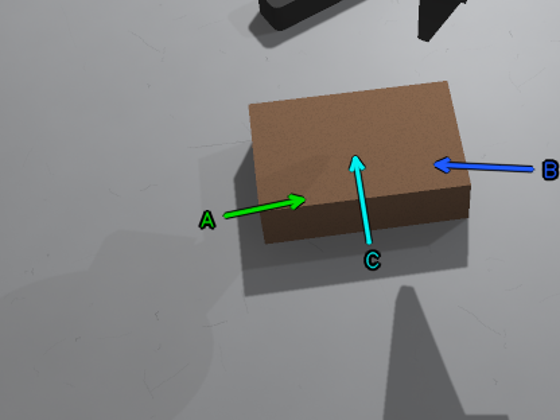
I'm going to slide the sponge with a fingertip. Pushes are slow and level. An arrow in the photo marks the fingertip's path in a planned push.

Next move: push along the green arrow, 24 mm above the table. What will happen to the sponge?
It slides, and turns counterclockwise by about 10° (seen from above).
